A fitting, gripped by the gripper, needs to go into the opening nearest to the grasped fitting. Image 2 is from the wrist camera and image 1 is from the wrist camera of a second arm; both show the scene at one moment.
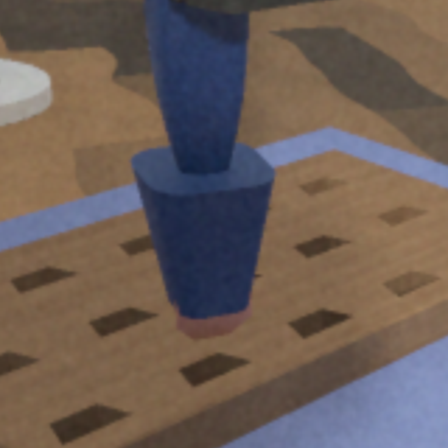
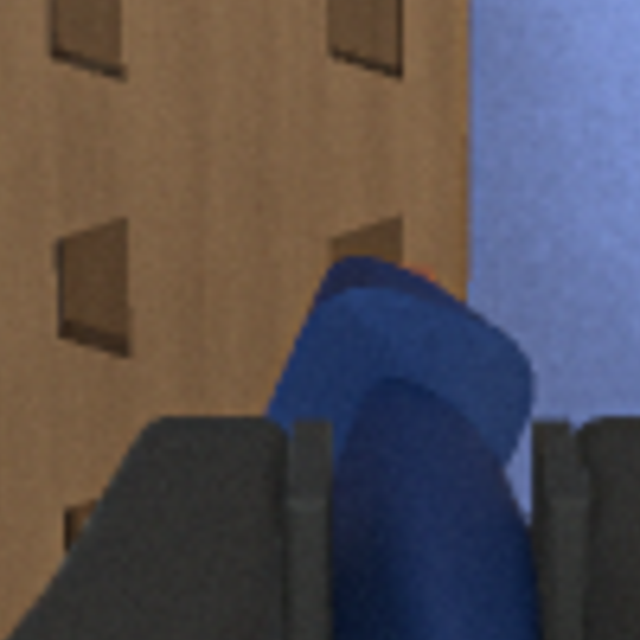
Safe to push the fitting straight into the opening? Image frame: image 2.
No. Tilt the fitting's tail end 2 degrees left, pivoting on its tip. Roll it 23 degrees counterclockwise, as seen from its tail end. Then push it straight in.
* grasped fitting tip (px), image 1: (209, 333)
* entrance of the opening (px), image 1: (210, 367)
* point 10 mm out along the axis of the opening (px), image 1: (208, 309)
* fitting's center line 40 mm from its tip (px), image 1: (199, 69)
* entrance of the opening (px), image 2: (365, 286)
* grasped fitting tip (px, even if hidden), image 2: (367, 306)
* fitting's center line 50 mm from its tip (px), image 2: (425, 570)
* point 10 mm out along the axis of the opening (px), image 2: (368, 321)
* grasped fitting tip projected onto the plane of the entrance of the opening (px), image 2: (365, 286)
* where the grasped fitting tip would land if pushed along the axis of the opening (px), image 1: (210, 367)
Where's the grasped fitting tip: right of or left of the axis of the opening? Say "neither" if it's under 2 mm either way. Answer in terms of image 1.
neither
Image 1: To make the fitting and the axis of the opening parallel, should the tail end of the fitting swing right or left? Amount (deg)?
0 degrees
